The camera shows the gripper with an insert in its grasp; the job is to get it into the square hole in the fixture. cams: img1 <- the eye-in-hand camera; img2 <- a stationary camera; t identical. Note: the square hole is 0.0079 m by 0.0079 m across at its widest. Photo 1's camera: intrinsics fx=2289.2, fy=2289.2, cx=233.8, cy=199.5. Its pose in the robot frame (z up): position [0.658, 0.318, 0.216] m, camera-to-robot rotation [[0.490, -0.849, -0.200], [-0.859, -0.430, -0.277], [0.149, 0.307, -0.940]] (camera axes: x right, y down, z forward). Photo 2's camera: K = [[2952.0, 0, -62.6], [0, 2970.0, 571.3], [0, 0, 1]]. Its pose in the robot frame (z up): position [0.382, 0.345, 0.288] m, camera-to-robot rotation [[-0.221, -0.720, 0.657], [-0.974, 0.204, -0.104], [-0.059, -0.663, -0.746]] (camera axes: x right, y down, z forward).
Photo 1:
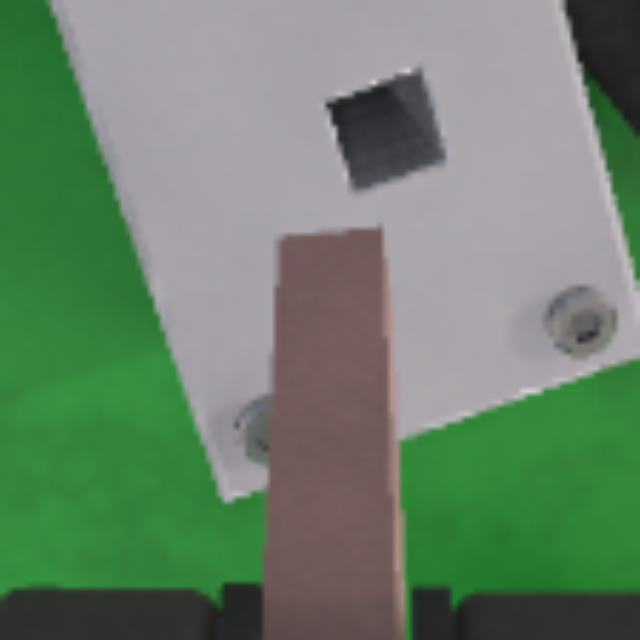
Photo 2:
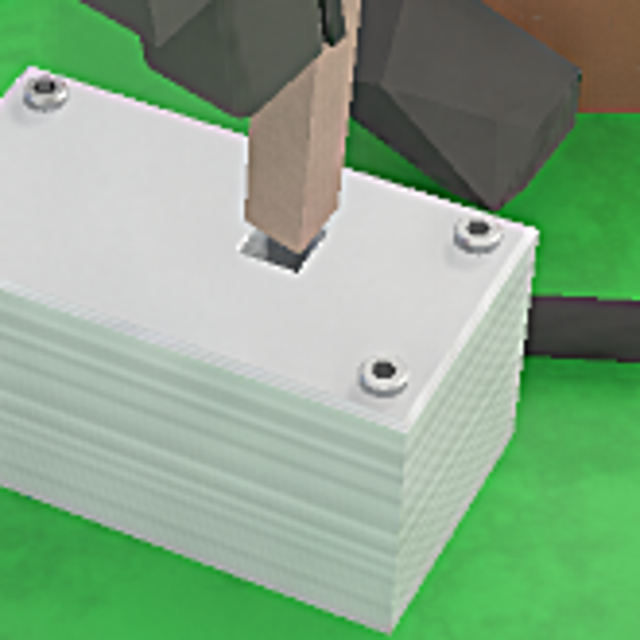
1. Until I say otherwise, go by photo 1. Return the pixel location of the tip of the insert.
(336, 276)

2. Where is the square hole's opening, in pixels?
(388, 132)

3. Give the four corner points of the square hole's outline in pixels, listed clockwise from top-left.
(326, 103), (422, 70), (448, 161), (354, 194)

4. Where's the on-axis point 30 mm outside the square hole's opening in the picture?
(485, 260)

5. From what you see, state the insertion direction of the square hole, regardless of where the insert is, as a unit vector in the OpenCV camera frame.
[-0.15, -0.31, 0.94]

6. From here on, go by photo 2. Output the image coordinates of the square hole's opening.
(281, 240)

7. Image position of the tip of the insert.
(291, 214)

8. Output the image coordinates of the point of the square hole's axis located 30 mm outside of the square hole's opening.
(289, 39)

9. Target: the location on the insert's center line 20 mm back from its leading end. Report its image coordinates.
(299, 112)

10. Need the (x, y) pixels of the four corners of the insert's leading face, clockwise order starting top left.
(283, 174), (338, 208), (299, 254), (244, 220)

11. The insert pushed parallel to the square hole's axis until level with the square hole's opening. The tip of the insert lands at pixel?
(288, 295)

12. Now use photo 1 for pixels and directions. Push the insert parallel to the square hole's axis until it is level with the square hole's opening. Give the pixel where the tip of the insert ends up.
(305, 222)

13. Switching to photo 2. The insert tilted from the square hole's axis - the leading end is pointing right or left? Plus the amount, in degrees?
Left, 1°

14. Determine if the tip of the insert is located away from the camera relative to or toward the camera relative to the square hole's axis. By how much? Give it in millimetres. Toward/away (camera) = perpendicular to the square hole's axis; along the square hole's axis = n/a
Toward, 10 mm

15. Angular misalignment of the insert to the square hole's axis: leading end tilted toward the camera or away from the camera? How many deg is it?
Away, 15°

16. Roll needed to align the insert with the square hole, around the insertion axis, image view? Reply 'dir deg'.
ccw 9

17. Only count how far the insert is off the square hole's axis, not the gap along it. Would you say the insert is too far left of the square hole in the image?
No

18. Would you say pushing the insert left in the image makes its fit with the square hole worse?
No
